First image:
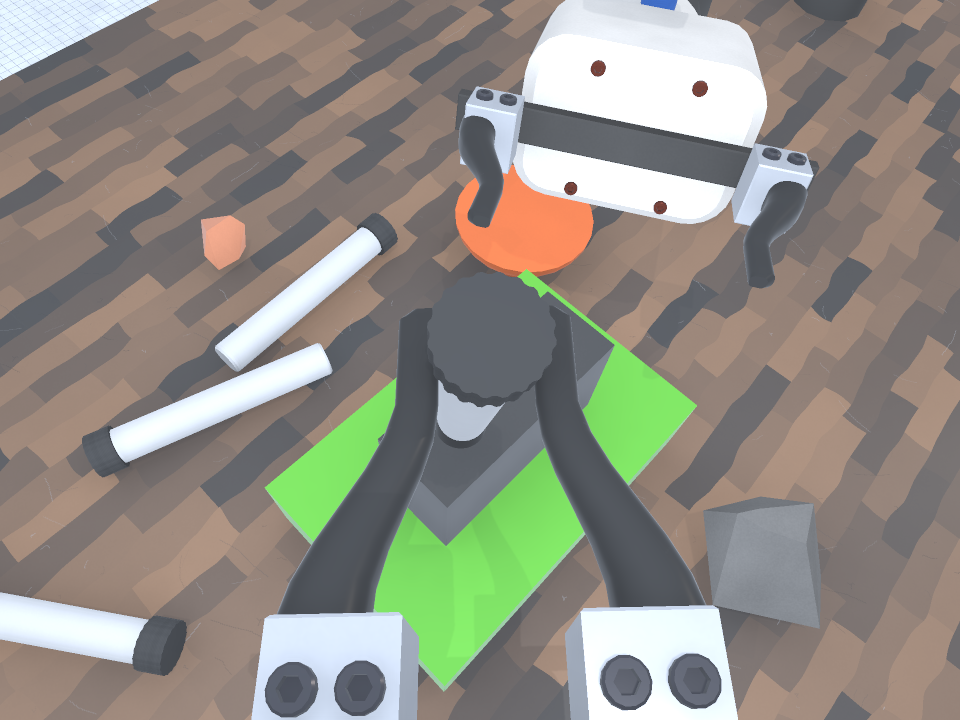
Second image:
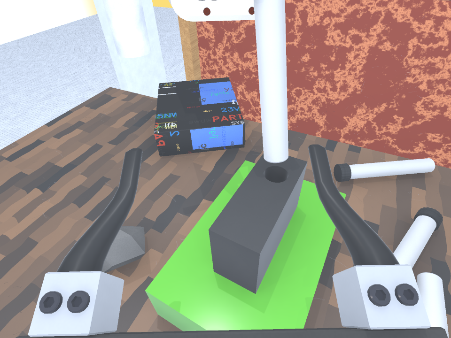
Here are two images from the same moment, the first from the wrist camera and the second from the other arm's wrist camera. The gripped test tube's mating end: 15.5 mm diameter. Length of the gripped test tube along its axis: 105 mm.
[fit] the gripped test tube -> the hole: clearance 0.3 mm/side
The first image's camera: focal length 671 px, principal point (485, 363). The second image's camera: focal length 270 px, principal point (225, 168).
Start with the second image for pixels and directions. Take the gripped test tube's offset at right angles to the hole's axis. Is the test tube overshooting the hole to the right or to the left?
left

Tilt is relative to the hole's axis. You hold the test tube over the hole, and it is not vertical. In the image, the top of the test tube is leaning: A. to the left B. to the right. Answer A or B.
A

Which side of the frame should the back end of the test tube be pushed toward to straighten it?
Right

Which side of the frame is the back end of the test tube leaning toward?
Left

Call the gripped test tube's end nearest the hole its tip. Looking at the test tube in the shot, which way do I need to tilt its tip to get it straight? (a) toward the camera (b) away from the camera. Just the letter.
b

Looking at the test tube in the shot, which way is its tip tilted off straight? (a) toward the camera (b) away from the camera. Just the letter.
a

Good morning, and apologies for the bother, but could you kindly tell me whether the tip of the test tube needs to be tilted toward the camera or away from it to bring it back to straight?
Away

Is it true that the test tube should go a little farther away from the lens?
No
